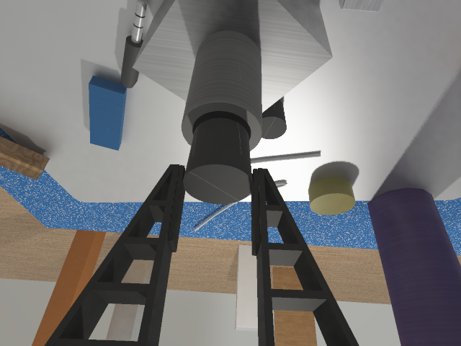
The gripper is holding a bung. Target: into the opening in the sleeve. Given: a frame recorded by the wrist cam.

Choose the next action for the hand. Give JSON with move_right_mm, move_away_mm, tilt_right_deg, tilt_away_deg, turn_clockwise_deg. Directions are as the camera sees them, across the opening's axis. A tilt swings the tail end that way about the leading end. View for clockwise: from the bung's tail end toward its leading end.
{"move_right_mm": 0.0, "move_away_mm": -0.2, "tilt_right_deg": -1, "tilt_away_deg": 1, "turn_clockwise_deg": 0}
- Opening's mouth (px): (221, 133)
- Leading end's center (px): (221, 138)
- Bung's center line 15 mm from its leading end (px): (219, 166)
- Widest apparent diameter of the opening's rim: 59 px
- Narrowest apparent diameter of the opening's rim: 41 px
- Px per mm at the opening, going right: 2.3
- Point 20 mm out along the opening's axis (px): (218, 170)
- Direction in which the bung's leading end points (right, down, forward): [0.03, -0.80, 0.60]
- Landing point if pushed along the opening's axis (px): (221, 133)
